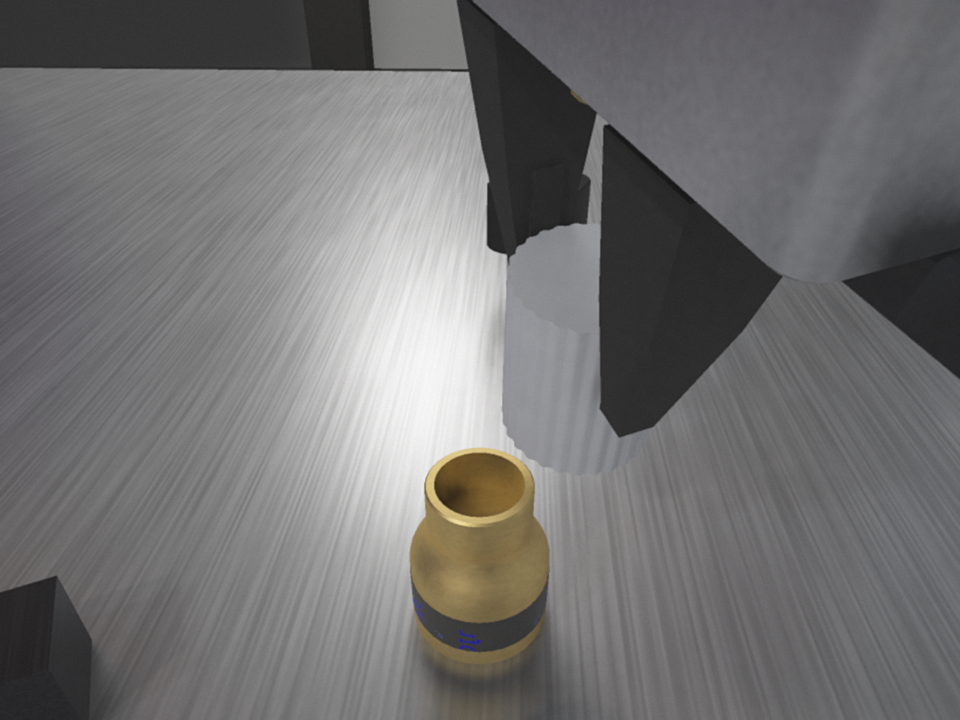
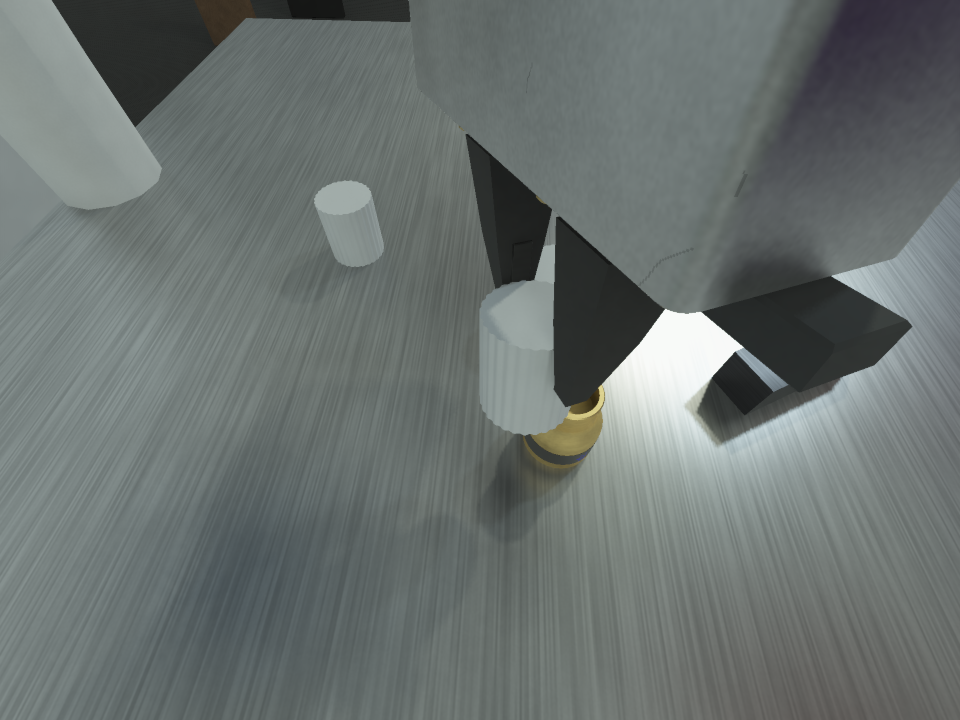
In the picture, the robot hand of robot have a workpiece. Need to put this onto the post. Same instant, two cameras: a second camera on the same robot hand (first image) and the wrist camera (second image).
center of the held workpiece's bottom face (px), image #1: [575, 414]
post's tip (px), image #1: [479, 483]
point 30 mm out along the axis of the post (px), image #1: [479, 339]
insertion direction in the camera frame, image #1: [0.00, 0.83, 0.56]
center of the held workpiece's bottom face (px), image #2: [524, 397]
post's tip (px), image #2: [574, 391]
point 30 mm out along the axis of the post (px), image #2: [596, 334]
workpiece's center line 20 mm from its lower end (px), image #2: [530, 347]
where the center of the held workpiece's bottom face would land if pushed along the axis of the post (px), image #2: [521, 412]
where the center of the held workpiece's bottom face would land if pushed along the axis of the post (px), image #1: [571, 454]
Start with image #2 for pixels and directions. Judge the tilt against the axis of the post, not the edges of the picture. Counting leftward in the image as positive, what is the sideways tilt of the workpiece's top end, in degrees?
3.9°
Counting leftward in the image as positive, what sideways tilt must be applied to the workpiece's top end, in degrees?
-3.9°
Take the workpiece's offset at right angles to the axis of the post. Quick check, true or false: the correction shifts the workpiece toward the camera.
False
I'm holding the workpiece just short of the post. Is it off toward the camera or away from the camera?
It's off toward the camera.
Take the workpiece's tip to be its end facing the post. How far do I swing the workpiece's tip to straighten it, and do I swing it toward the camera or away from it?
10.4°, away from the camera
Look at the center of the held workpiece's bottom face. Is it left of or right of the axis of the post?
left
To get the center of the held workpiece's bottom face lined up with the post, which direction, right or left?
right
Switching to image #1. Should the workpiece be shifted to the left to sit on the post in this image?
Yes
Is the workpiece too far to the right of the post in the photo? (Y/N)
Y
